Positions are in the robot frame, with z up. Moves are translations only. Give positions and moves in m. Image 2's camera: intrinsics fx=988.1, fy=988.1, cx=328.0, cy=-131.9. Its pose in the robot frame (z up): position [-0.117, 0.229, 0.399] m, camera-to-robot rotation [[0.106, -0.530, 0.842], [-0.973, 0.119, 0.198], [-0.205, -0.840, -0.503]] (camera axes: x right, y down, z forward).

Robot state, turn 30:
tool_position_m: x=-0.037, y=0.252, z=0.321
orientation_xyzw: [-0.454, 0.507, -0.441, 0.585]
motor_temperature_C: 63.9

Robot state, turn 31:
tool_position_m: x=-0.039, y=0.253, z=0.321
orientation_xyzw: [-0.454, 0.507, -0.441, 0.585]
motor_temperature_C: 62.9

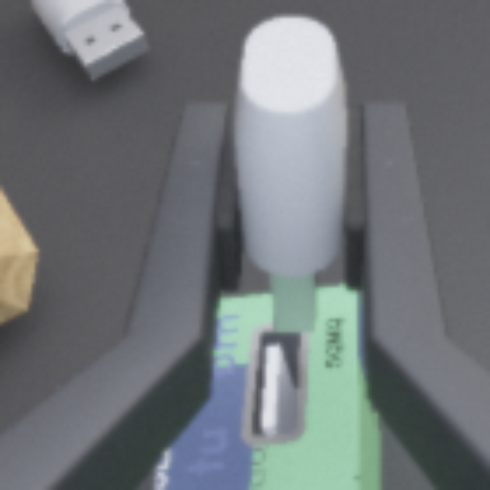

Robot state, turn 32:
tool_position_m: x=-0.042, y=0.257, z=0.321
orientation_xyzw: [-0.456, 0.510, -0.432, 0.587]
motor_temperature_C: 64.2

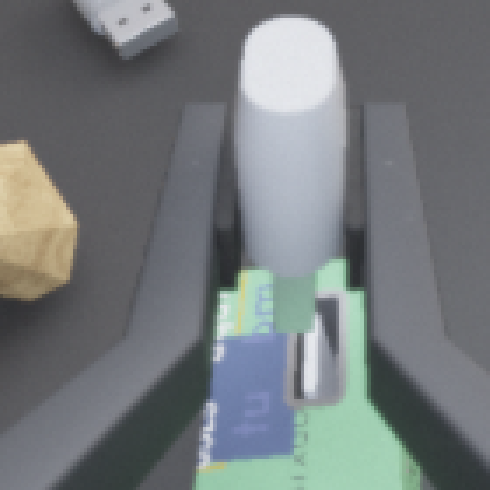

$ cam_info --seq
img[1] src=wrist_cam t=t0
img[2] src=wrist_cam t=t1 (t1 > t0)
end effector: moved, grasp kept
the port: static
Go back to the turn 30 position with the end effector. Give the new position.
x=-0.037, y=0.252, z=0.321
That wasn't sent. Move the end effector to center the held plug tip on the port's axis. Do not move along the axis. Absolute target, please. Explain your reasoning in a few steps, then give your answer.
Now at x=-0.042, y=0.257, z=0.321
Move by x=-0.001, y=0.000, z=0.000
x: -0.042 - 0.001 = -0.043
y: 0.257 + 0.000 = 0.257
z: 0.321 + 0.000 = 0.321
=> x=-0.043, y=0.257, z=0.321
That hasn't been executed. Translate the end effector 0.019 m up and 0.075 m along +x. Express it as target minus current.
x=0.075, y=0.000, z=0.019
